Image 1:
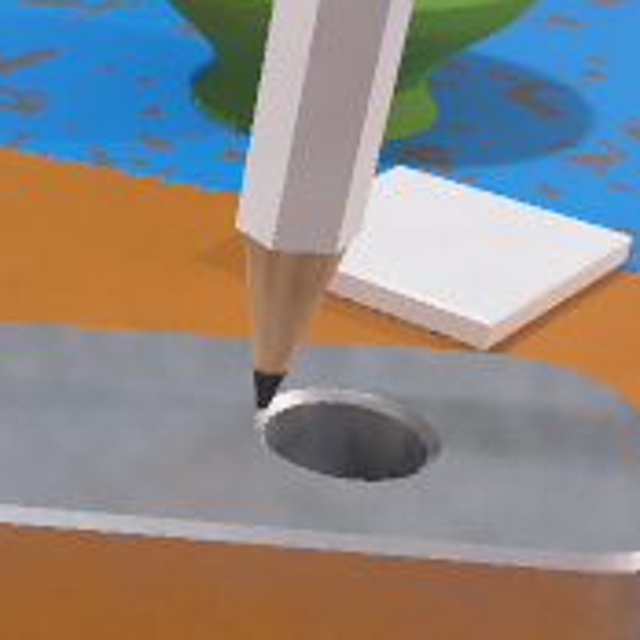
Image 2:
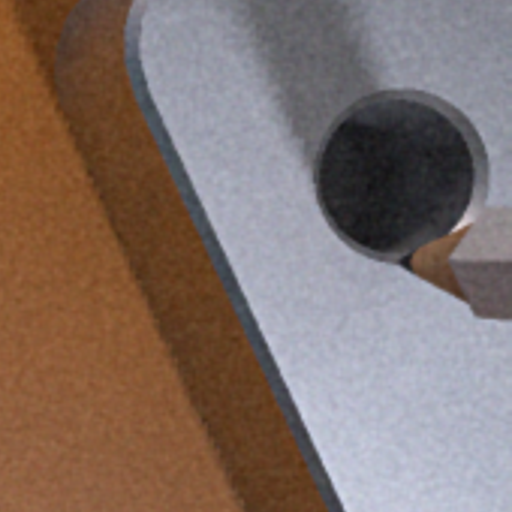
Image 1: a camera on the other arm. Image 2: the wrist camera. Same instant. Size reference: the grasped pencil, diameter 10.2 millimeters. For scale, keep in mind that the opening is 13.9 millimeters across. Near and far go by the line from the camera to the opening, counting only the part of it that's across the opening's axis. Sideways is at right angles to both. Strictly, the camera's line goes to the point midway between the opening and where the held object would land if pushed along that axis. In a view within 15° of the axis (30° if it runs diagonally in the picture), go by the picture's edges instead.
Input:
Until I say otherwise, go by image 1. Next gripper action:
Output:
Shift the grasped pencil 7.5 mm right and 1.6 mm toward the camera. Then slide it straight in.
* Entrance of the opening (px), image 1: x=346, y=432
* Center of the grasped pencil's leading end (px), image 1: x=262, y=407
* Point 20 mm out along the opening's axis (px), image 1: x=397, y=220
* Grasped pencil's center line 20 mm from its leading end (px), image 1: x=303, y=198
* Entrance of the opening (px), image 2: x=401, y=176
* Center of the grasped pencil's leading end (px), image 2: x=404, y=262
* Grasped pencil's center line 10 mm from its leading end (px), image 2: x=463, y=263
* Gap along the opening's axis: 0.1 mm
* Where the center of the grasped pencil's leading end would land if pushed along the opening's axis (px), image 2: x=403, y=262
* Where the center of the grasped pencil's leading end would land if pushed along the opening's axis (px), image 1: x=261, y=408

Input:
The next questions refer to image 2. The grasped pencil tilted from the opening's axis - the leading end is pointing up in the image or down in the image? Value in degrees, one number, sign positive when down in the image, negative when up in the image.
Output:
0.0
